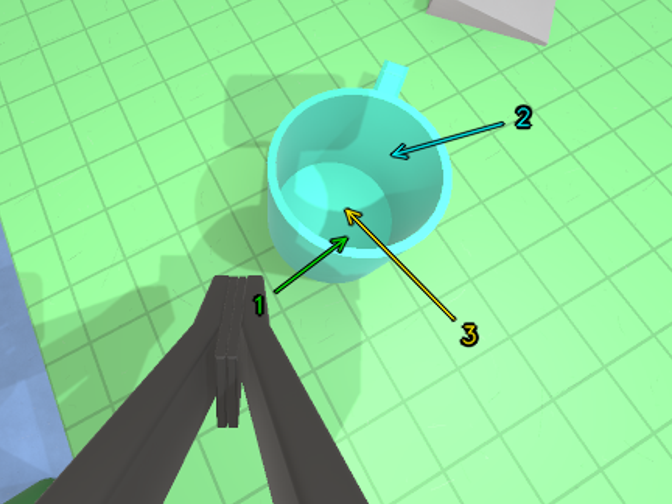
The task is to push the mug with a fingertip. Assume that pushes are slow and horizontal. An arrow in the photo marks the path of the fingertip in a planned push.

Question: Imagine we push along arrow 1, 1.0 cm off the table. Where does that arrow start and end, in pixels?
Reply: From (275, 291) to (345, 238)

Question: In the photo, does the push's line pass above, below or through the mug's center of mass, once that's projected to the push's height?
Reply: Below it

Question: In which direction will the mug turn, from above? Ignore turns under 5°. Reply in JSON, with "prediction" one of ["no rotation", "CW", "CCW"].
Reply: {"prediction": "CCW"}
